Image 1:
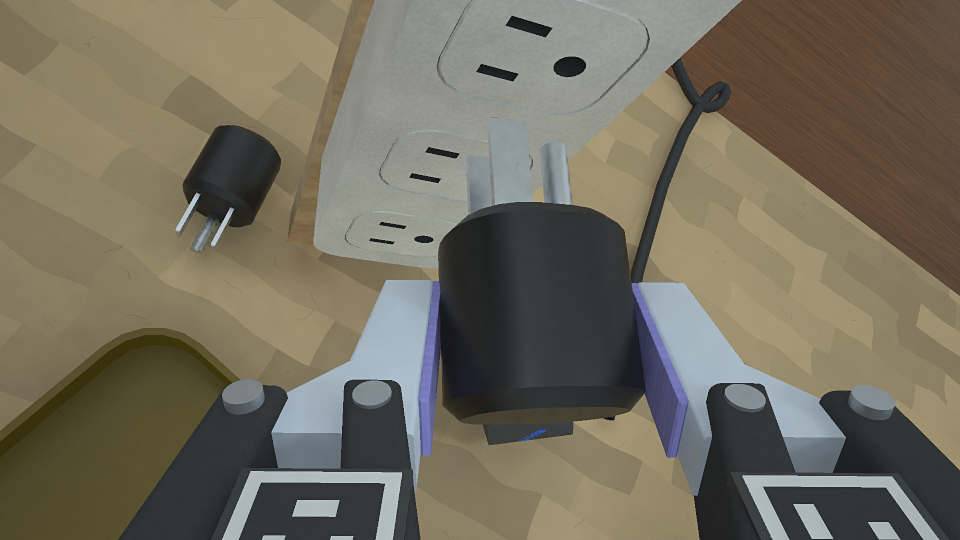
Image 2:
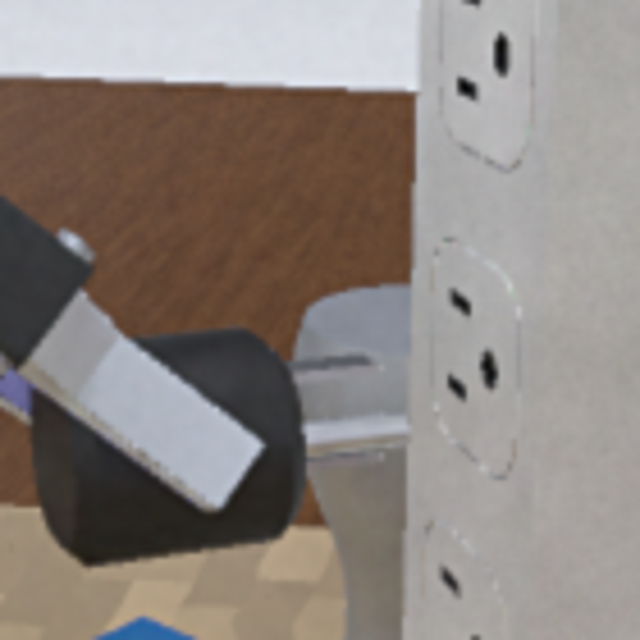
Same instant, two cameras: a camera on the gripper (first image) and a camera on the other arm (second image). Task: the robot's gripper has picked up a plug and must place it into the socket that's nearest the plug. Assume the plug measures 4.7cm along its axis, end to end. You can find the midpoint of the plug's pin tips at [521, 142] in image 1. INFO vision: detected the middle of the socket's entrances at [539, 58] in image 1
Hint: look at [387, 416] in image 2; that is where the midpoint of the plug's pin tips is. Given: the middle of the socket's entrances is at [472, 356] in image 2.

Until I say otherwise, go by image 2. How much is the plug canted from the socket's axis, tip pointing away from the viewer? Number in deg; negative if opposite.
3

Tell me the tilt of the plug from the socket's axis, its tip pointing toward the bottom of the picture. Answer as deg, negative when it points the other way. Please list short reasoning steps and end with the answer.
Tip at [387, 416]
30 mm back along its center line: [178, 442]
If it were straight, that would be at [175, 438]
The difference has a component of 3.4 px toward the bottom of the picture
At about 7.57 px/mm, that's 3.4 / 7.57 = 0.4 mm
Its tail end leans asin(0.4 / 30) = 1° that way, so its tip points toward the top of the picture
Final answer: -1

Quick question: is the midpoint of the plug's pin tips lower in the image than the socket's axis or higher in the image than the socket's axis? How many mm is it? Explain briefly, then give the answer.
Tip at [387, 416], socket at [472, 356]
Gap along the axis ≈ 12.4 mm
Pushed straight in, it lands at [470, 407]
Its miss has a component of 50.8 px toward the bottom of the picture
Scale that way ≈ 7.19 px/mm
Offset = 50.8 / 7.19 = 7.1 mm
Final answer: Lower, 7.1 mm

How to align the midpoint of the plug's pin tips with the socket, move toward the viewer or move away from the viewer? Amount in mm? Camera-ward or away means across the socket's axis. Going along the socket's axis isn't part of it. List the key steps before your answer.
Image 2: tip at [387, 416], socket at [472, 356]
Image 1: tip at [521, 142], socket at [539, 58]
Let g be the gap along the axis, d the offset away from image 2's camera, and s the offset downward in image 2
s ≈ 7.1 mm
In image 2 it looks 12.4 mm out along the axis: 0.93 g + 0.37 d - 0.01 s = 12.4
In image 1 it looks -3.5 mm across the axis (right is positive): -0.99 d - 0.12 s = -3.5
Solving: g = 12.3 mm, d = 2.7 mm
Final answer: Toward, 2.7 mm

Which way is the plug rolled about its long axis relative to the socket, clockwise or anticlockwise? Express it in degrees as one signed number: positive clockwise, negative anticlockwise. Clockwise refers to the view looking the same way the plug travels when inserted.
-5

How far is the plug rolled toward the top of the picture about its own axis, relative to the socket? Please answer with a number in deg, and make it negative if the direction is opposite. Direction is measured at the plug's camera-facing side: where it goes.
5

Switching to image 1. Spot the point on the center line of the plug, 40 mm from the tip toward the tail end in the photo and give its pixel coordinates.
[540, 369]

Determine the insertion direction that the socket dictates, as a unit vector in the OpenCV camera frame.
[0.01, -0.94, 0.34]

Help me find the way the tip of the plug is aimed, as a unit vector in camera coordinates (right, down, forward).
[-0.05, -0.95, 0.32]

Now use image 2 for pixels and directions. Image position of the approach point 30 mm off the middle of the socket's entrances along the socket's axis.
[264, 376]

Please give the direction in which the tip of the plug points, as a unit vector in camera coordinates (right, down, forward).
[0.93, -0.09, 0.35]

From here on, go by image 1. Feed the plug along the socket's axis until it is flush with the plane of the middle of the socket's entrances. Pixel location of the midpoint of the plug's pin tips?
[520, 83]

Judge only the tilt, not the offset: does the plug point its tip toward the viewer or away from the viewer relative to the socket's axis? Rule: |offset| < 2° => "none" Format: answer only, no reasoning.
none

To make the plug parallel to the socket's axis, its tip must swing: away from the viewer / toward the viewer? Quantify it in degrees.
Away, 1°

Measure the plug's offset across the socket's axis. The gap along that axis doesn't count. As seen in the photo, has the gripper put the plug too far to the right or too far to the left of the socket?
It has put it too far to the left.

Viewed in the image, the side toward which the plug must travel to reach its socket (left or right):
Right
